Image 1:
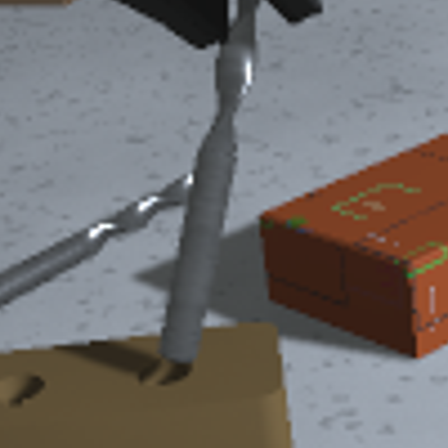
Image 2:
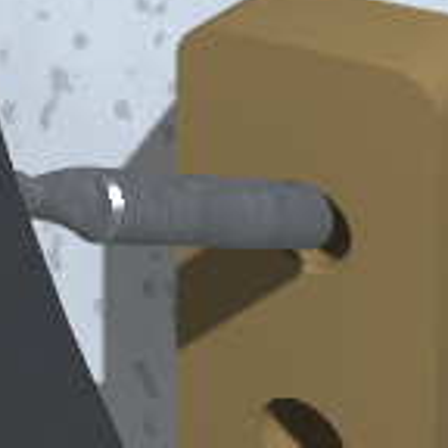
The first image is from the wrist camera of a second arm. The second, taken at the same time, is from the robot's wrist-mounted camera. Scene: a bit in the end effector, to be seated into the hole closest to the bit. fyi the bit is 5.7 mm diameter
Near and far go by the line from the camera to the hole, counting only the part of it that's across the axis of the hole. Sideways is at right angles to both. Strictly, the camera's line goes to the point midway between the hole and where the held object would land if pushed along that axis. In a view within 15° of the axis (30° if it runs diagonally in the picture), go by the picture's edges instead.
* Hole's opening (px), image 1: [162, 371]
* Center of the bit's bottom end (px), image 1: [176, 357]
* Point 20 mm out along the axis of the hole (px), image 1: [141, 243]
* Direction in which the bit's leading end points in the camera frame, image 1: [-0.21, 0.97, 0.14]
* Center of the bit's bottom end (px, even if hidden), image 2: [305, 216]
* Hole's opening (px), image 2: [303, 227]
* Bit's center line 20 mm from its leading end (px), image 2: [169, 208]
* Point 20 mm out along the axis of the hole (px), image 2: [206, 317]
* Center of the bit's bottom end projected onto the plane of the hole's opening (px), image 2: [316, 206]
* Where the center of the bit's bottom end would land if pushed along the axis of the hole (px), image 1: [179, 372]
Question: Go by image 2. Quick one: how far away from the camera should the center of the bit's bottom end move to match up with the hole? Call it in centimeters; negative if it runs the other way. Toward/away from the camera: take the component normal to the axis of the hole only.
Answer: 0.26
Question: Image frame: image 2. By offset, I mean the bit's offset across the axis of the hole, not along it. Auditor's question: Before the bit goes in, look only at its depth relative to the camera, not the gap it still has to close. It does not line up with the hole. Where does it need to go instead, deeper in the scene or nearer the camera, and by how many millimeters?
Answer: Deeper in the scene, 2.6 mm
